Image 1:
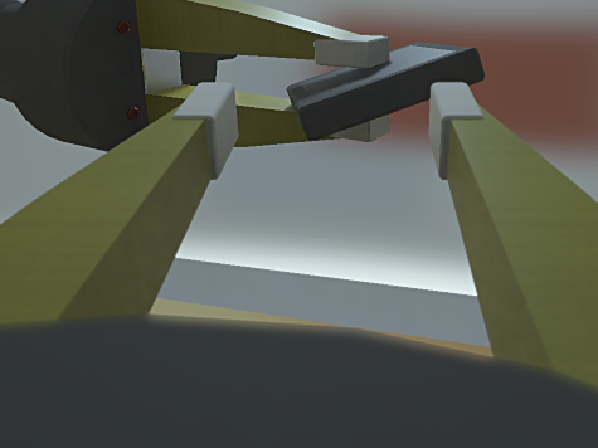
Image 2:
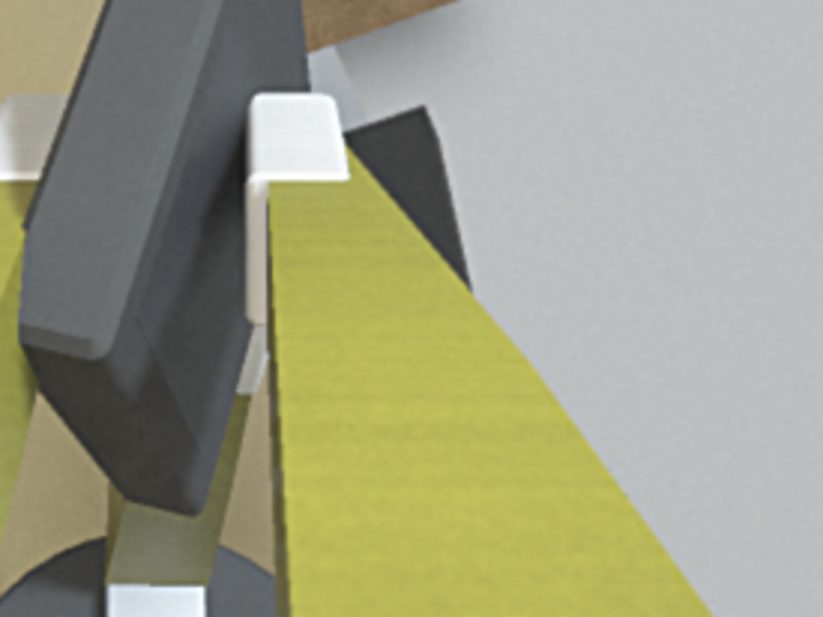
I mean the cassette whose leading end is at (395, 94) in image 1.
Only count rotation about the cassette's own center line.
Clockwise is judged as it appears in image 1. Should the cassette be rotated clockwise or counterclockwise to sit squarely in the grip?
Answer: clockwise
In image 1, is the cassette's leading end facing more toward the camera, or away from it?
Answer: toward
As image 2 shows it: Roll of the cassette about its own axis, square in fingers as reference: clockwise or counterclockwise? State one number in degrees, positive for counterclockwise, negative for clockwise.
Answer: -15
